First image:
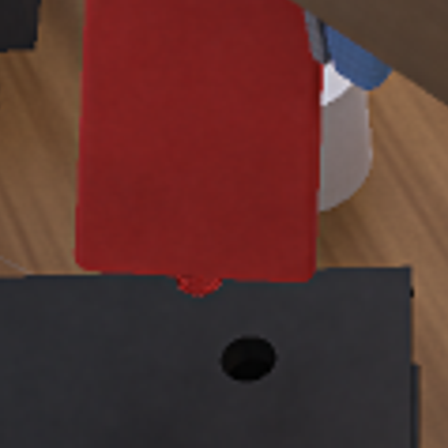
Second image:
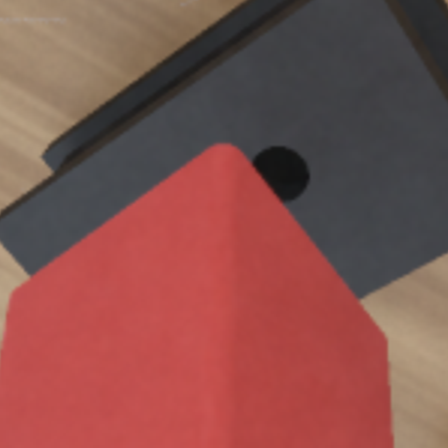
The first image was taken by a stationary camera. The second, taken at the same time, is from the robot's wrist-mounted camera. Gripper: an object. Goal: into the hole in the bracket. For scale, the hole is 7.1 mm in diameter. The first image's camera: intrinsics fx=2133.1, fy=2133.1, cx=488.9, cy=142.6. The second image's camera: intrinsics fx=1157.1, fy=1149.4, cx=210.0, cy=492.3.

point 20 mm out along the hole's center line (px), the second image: (250, 256)
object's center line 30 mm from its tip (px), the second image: (197, 368)
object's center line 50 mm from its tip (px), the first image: (207, 31)
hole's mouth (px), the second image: (279, 174)
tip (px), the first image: (199, 276)
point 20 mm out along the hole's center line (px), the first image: (231, 263)
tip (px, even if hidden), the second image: (205, 217)
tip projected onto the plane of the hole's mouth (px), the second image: (225, 169)

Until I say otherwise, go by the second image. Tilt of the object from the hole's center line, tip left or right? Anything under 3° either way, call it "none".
left

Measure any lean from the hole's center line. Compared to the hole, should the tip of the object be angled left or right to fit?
Right.
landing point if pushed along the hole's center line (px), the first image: (210, 334)
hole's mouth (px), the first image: (248, 359)

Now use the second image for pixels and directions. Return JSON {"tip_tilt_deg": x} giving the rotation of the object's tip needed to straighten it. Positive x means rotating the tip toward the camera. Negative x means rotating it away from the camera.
{"tip_tilt_deg": 4}
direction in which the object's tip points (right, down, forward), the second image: [0.02, -0.65, 0.76]

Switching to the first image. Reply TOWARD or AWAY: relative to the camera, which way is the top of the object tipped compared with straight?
TOWARD

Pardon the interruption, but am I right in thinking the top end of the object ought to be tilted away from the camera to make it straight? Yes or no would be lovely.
Yes
